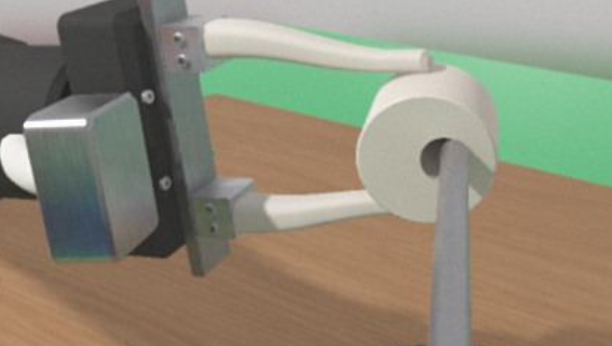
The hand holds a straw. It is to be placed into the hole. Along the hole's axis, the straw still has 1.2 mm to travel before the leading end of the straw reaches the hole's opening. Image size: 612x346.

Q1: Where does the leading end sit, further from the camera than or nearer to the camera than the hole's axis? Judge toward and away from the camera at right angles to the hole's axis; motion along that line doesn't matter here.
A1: nearer
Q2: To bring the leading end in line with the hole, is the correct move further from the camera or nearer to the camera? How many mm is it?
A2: 4 mm further
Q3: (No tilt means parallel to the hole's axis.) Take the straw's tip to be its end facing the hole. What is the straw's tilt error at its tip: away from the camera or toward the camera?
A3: The tip is off by 4° away from the camera.
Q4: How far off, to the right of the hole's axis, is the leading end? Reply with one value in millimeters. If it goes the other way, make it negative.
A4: 3
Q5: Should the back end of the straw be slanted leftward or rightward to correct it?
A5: It should be slanted leftward.
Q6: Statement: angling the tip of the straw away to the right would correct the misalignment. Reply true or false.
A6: true
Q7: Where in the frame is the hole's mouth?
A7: [444, 160]
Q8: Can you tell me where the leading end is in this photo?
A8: [453, 152]
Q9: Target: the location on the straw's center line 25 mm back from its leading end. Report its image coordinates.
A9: [453, 182]
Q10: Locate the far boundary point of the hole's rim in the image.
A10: [440, 181]
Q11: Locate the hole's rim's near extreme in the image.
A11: [447, 138]
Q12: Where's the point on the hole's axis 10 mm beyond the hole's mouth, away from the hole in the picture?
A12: [442, 173]
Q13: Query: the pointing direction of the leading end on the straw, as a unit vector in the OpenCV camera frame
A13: [-0.01, -0.28, 0.96]
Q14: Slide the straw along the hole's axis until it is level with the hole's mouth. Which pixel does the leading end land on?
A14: [454, 151]
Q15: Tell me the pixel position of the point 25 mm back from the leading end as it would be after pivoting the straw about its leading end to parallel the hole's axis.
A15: [449, 187]
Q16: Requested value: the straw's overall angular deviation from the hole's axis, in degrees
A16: 5
